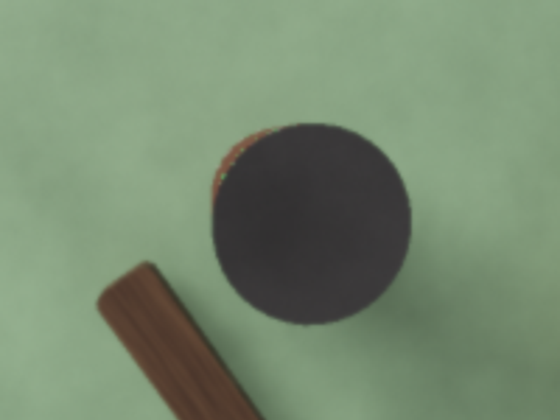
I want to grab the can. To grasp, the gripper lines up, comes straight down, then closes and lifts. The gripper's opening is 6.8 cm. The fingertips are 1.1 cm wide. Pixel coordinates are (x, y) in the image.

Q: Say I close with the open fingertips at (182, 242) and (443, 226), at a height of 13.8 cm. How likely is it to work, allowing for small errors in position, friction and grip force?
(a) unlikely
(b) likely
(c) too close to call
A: a
